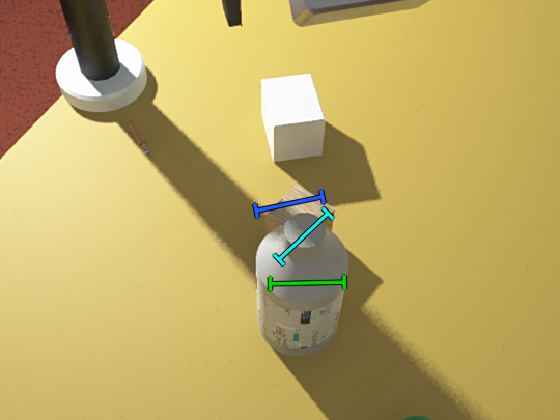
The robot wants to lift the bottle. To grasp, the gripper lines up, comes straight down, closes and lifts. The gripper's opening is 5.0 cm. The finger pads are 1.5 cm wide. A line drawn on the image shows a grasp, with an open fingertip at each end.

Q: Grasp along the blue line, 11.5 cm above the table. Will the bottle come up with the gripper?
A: No
